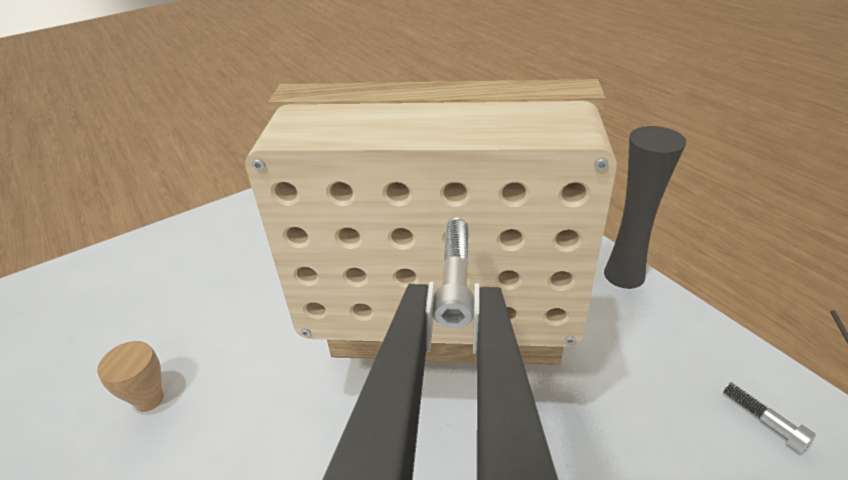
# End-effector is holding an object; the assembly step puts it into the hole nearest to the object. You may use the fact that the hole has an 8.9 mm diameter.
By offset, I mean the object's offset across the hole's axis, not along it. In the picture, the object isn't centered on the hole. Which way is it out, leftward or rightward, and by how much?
Rightward, 1.6 mm
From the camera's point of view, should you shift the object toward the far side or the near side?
The near side
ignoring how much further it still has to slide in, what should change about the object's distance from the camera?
make it closer
